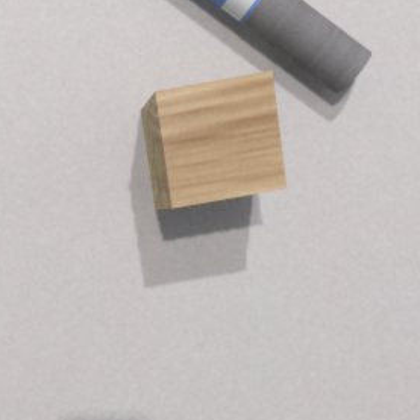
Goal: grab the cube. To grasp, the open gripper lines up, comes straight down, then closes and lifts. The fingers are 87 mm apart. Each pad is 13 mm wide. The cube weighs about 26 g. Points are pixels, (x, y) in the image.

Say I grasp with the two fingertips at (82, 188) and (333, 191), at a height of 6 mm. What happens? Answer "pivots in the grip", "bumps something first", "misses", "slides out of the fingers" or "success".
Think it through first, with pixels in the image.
Way in: clear.
The fingers overlap it by 29 mm from their tips.
Width at the pads: 36 mm
Once gripped, the pads press on it about 5° from head-on.
Weight: about 26 g
Center of mass: (208, 146), 15 mm horizontally from the middle of where it's gripped
The pads can hold that.
Answer: success
